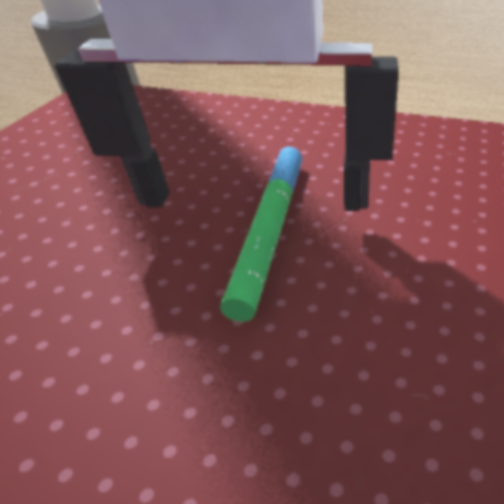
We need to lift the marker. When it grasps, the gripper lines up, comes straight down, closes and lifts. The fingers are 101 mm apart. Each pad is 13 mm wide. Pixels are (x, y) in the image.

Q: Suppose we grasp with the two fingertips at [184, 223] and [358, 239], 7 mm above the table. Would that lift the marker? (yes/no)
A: yes
